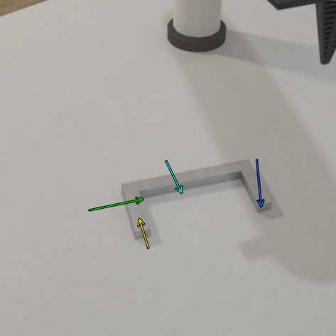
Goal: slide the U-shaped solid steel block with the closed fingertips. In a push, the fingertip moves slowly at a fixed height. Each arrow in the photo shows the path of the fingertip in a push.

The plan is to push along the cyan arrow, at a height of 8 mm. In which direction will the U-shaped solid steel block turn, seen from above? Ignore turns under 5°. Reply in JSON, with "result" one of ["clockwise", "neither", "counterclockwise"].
{"result": "counterclockwise"}

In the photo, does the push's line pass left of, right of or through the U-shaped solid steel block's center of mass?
Left of it

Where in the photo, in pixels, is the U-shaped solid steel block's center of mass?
[192, 189]

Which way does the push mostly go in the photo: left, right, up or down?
down

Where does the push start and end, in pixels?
From [166, 161] to [181, 192]
